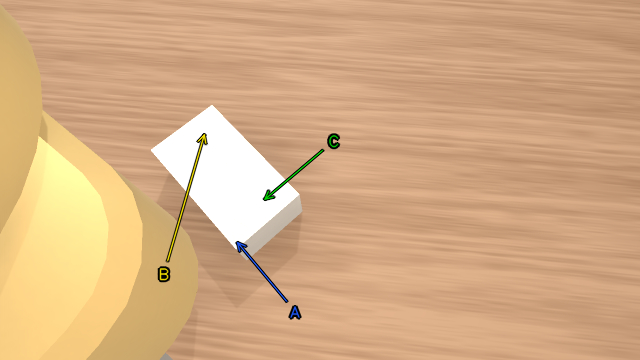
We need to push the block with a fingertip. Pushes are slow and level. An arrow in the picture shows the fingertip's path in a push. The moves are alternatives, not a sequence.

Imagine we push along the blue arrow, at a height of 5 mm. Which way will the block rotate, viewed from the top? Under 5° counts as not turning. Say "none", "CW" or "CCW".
CW

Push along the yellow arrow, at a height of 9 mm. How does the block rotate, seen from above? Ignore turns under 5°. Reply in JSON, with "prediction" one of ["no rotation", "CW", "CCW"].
{"prediction": "CW"}
